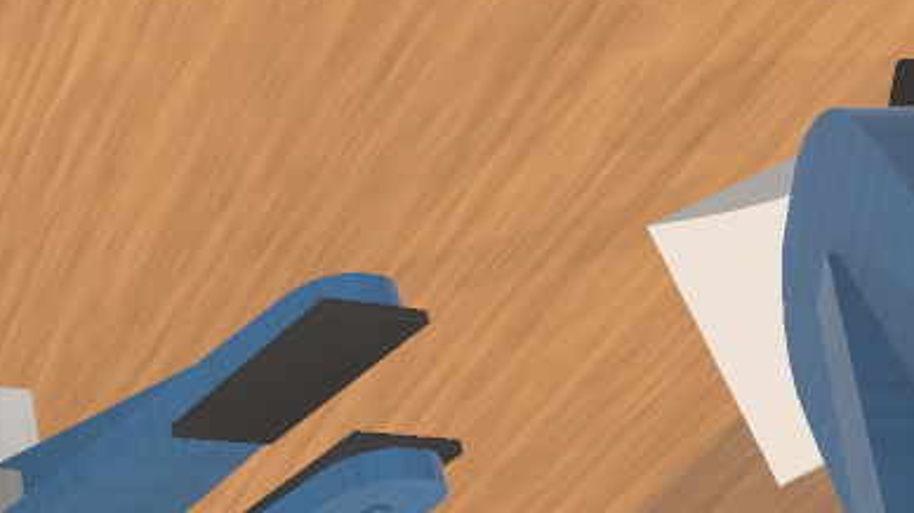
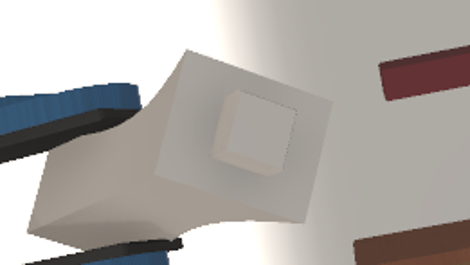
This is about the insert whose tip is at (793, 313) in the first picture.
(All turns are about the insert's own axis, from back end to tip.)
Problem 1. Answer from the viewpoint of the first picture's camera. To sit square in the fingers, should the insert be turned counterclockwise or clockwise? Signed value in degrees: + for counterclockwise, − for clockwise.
-25.3
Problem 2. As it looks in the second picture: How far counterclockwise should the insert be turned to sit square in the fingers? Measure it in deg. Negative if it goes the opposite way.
25.3
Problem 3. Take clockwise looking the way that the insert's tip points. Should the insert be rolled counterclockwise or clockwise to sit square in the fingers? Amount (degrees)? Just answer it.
Clockwise, 25.3°
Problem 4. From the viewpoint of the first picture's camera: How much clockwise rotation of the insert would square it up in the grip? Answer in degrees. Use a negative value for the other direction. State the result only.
25.3
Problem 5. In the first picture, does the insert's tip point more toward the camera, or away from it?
Away
